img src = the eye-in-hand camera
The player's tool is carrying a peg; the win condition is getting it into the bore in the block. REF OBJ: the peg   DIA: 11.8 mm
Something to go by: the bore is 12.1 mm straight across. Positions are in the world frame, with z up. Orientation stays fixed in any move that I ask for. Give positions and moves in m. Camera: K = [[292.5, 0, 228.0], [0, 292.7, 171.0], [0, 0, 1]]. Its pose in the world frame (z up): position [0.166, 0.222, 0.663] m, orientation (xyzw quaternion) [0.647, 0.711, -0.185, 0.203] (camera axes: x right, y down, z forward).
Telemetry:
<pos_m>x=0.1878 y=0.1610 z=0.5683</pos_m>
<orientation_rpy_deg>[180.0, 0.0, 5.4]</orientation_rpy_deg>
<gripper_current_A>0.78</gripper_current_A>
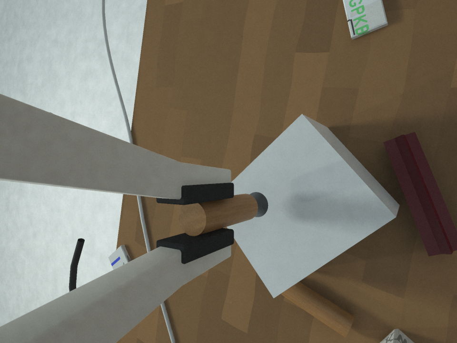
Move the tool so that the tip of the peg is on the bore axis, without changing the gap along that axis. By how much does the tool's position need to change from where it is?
x=0.0000 y=0.0000 z=0.0000

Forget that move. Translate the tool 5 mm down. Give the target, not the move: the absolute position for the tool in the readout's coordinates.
x=0.1878 y=0.1610 z=0.5633
